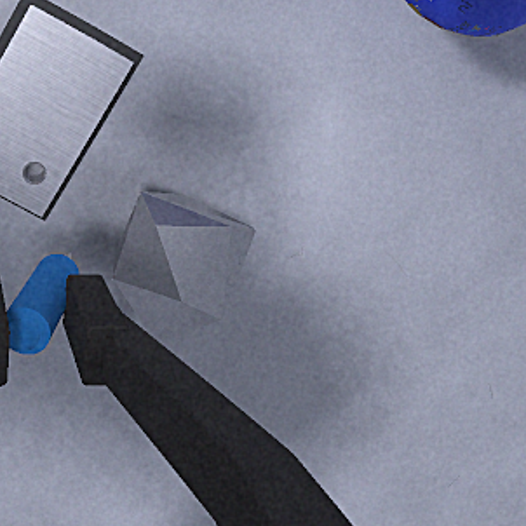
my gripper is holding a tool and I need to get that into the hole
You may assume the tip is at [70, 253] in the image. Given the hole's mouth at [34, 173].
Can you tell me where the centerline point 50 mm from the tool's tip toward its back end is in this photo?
[27, 326]
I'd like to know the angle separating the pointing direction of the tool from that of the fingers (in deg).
20.7°
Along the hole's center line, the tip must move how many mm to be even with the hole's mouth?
Can't tell exactly from nearly end-on: probably 49 to 77 mm. A look from the side would help.
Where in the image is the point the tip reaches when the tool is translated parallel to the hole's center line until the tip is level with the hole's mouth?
[61, 197]
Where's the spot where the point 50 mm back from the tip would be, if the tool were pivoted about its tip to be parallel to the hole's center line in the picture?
[80, 332]
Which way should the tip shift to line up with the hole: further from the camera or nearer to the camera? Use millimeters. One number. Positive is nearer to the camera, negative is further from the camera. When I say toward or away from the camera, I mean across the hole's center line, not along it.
10
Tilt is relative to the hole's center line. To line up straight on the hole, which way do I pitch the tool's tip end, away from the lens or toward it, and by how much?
Toward the lens, 2.2°
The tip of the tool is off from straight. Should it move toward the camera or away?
toward
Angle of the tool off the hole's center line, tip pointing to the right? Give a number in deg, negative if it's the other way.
14.1
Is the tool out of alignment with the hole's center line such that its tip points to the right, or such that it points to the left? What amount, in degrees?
right, 14.1°
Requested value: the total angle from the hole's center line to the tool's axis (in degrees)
14.2°
